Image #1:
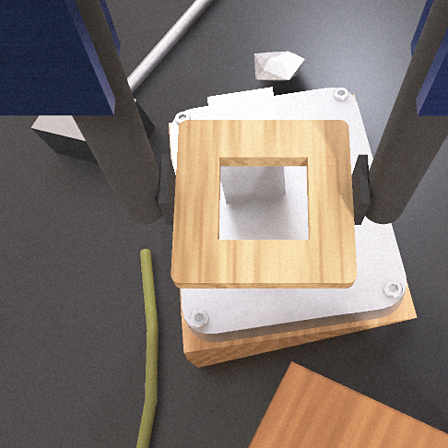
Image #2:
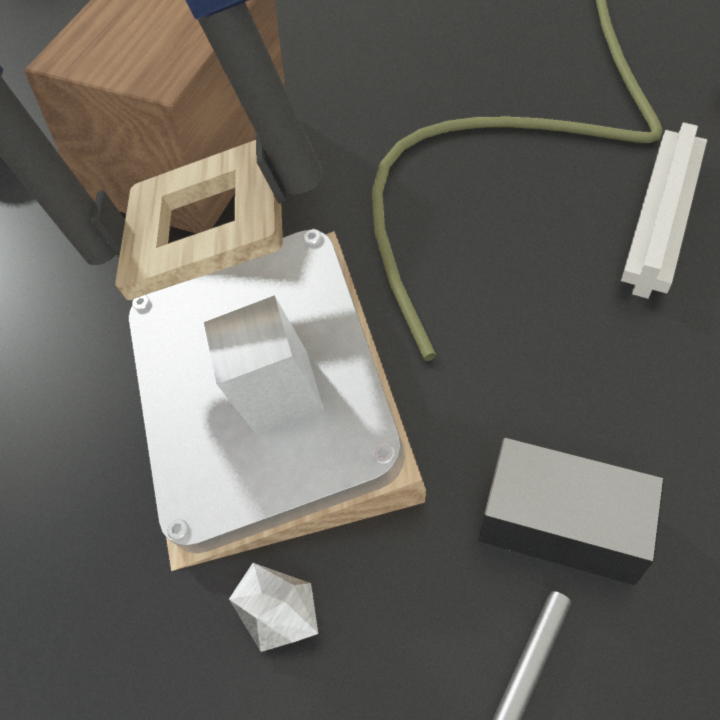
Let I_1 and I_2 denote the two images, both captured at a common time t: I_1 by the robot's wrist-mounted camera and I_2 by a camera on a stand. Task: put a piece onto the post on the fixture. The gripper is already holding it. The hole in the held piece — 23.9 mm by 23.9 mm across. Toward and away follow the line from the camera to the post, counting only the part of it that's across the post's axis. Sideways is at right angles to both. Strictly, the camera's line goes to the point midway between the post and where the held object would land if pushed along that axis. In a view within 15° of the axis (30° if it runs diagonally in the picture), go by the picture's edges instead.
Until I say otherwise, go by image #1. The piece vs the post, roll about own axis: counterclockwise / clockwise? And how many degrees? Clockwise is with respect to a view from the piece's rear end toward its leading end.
Clockwise, 7.7°
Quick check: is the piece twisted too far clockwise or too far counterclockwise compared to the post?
clockwise
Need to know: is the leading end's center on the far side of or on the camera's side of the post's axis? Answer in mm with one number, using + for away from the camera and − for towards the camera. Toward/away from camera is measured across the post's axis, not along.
-39.2
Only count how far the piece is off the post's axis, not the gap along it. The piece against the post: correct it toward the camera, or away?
away
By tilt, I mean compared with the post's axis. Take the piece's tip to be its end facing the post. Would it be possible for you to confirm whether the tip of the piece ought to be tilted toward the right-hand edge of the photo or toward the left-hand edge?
It ought to be tilted toward the right-hand edge.
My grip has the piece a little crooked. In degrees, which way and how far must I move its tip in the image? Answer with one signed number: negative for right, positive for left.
-3.3°
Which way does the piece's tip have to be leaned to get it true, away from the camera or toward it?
Toward
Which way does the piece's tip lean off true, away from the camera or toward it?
Away
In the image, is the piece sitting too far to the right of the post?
Yes
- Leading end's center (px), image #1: (263, 205)
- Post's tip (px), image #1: (243, 116)
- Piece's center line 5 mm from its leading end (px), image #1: (263, 198)
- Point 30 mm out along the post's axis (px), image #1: (231, 41)
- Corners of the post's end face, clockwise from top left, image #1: (207, 97), (272, 87), (281, 137), (213, 147)
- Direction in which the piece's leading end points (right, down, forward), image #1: [0.00, 0.33, 0.94]
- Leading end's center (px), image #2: (205, 222)
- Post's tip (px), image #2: (246, 338)
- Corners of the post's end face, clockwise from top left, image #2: (203, 322), (274, 294), (291, 356), (216, 384)
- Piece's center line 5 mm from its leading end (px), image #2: (197, 209)
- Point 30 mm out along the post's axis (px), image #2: (202, 273)
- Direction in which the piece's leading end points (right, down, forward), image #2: [0.33, 0.61, 0.72]
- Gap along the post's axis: 6.9 mm
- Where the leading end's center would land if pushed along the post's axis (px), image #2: (214, 237)
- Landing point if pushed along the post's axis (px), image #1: (265, 219)
